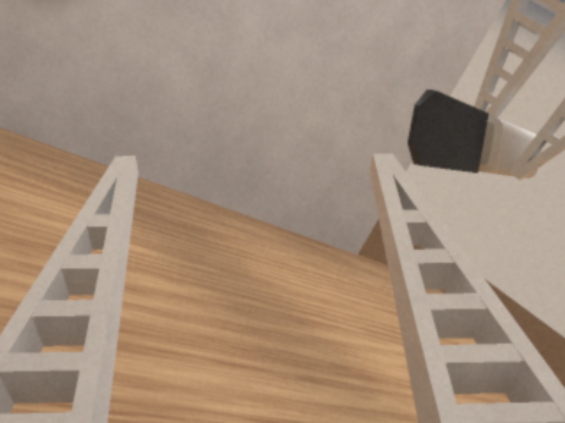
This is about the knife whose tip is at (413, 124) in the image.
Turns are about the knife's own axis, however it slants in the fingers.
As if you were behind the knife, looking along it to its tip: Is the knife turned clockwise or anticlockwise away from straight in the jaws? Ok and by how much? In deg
clockwise, 26 degrees

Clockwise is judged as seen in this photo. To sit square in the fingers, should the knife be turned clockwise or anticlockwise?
clockwise

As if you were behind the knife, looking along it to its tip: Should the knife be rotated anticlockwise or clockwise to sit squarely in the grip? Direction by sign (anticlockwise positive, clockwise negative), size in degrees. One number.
+26
